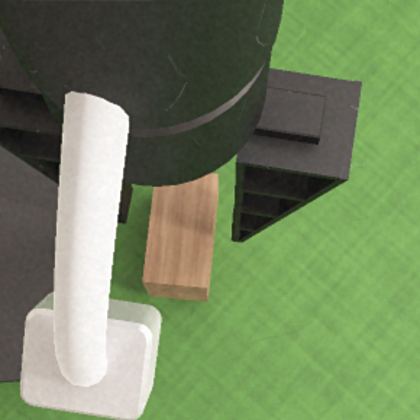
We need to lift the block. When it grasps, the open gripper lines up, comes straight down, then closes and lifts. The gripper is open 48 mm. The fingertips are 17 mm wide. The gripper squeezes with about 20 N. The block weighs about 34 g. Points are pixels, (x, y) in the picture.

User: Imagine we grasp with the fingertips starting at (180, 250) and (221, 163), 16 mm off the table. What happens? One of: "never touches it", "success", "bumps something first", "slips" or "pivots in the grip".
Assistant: bumps something first
